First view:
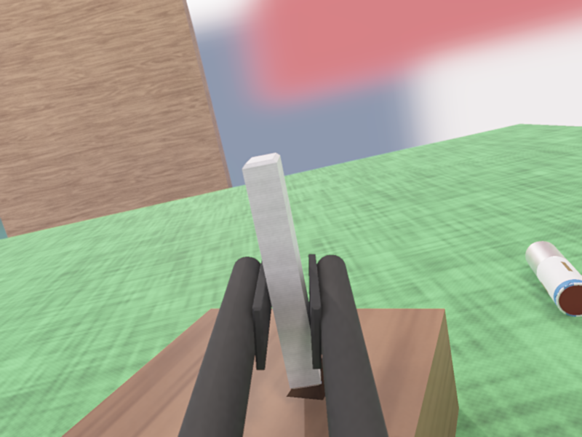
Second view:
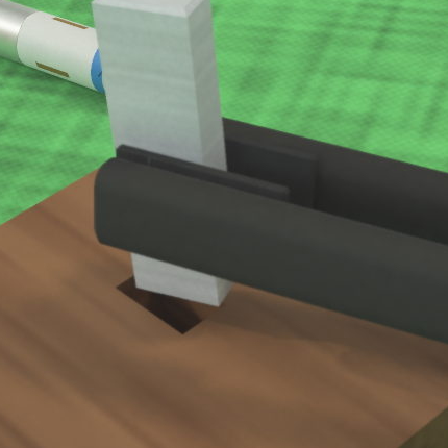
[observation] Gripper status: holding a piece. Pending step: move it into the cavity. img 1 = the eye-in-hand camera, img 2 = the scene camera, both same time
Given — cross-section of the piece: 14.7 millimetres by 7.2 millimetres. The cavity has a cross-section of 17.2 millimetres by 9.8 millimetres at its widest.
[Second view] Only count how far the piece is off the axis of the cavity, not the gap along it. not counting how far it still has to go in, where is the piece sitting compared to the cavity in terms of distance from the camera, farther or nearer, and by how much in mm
nearer, 3.9 mm

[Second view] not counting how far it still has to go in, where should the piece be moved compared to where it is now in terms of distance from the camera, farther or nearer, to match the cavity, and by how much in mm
farther, 3.9 mm

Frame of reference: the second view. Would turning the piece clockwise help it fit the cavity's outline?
Yes.

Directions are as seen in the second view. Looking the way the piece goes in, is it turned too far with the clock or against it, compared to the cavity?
Against it

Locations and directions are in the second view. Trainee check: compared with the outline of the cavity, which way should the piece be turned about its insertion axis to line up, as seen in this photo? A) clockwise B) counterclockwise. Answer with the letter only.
A

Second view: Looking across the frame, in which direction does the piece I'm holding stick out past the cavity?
To the right.
